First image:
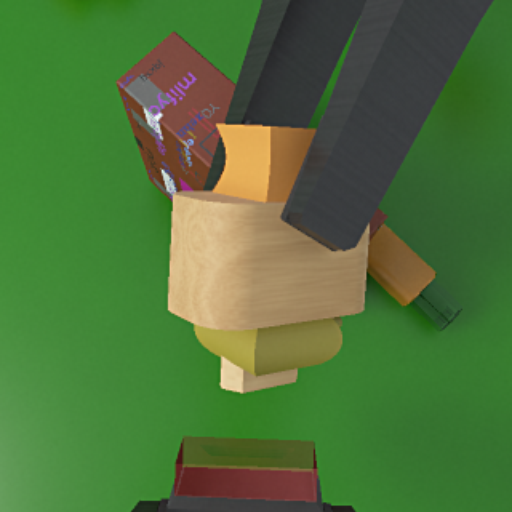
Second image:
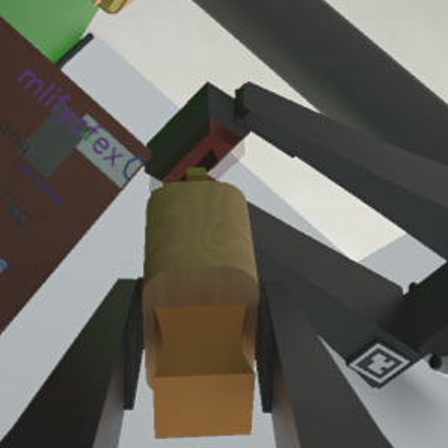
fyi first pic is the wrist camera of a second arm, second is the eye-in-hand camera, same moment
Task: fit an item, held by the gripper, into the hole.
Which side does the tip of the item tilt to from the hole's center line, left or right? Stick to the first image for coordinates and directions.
left
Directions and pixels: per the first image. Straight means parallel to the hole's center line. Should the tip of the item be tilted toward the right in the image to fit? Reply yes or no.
yes
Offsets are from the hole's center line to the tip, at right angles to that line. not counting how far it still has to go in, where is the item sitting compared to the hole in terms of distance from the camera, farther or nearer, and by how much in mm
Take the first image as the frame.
farther, 4 mm
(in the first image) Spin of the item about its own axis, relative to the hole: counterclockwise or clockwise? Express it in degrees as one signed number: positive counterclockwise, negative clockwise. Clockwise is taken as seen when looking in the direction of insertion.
38
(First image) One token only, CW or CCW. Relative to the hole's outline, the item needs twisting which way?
CW
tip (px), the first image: (264, 384)
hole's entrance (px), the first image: (247, 451)
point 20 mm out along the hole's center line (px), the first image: (248, 361)
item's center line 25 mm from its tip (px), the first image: (270, 273)
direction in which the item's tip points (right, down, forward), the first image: [-0.06, 1.00, 0.07]
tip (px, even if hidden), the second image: (193, 196)
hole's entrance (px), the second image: (196, 173)
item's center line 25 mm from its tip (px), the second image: (197, 272)
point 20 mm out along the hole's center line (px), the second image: (197, 227)
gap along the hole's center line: 14 mm
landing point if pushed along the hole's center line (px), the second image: (193, 161)
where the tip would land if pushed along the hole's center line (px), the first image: (262, 444)
